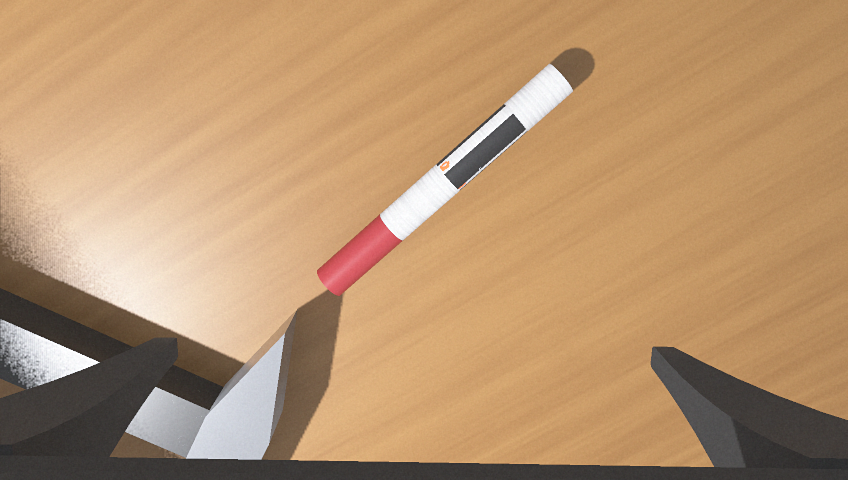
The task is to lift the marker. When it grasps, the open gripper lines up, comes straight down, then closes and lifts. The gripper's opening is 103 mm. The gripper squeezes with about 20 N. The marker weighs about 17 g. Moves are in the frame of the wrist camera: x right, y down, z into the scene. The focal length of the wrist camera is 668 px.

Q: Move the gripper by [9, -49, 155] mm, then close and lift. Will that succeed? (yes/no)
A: no

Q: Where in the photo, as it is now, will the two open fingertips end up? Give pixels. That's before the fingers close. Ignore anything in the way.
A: [324, 182] and [553, 186]

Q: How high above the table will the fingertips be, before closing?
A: 11 mm
